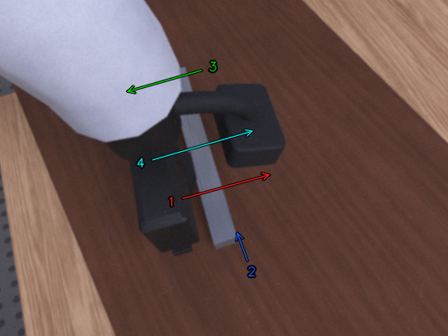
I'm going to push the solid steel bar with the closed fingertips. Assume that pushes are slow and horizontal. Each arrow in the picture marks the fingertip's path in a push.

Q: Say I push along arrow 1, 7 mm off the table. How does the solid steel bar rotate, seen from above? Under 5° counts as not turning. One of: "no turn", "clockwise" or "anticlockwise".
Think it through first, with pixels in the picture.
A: The push goes from (182, 198) to (268, 174).
In the picture, it goes mostly right.
The center of mass is at (198, 148).
The push's line passes below the center of mass.
Pushing right, below the center of mass, turns it counterclockwise.
Answer: anticlockwise
